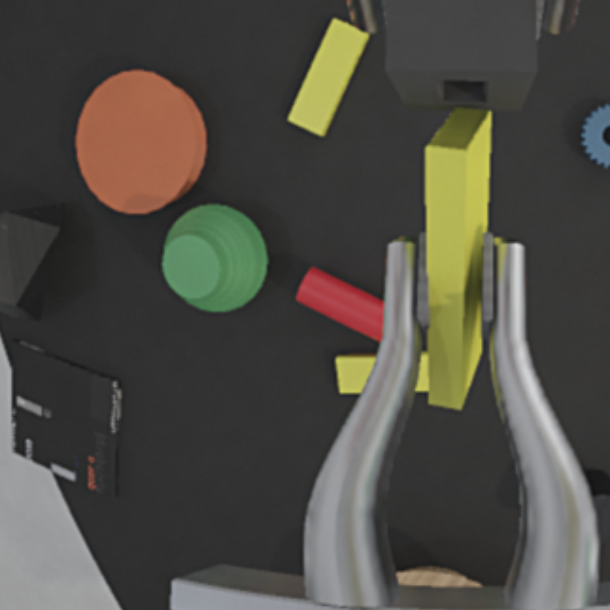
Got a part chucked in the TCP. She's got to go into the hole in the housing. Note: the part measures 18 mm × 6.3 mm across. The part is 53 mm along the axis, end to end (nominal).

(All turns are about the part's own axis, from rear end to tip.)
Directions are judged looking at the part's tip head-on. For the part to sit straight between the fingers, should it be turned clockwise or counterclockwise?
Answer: Counterclockwise
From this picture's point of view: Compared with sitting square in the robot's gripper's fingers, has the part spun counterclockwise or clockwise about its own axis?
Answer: Clockwise
